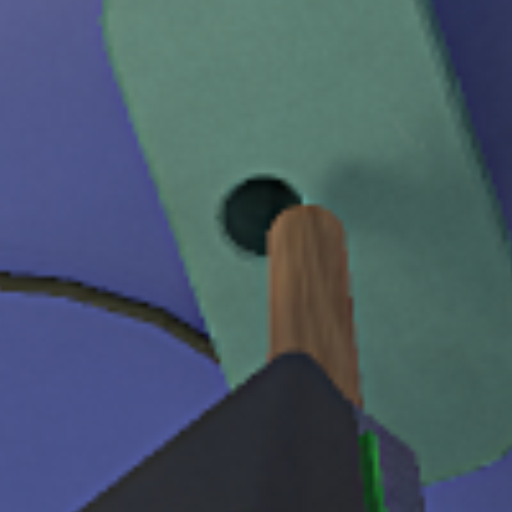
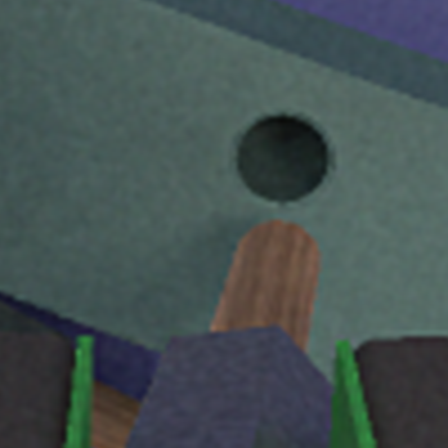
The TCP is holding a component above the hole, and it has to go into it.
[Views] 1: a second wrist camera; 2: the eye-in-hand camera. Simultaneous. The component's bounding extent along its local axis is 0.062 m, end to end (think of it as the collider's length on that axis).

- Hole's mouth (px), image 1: (263, 219)
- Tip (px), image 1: (307, 240)
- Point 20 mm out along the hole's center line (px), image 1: (252, 308)
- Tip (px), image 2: (278, 259)
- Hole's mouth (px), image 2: (282, 161)
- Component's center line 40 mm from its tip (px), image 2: (235, 431)
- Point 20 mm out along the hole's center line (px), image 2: (283, 216)
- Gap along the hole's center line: 13.0 mm
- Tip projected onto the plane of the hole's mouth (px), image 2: (278, 220)
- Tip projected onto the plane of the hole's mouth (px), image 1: (310, 187)
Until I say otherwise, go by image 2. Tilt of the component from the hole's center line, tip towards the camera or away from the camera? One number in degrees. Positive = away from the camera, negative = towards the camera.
0
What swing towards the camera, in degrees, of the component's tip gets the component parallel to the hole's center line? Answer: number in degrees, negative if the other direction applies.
0
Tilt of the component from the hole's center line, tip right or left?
Right
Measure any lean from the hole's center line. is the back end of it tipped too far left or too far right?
left
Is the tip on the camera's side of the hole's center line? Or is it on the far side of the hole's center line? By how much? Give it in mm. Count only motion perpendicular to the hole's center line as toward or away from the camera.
Far side, 6.6 mm
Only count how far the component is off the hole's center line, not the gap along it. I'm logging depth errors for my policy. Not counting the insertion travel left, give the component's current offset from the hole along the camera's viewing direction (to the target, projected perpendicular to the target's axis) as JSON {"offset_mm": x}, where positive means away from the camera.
{"offset_mm": 6.6}
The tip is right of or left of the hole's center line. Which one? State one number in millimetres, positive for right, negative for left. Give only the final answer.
-0.5
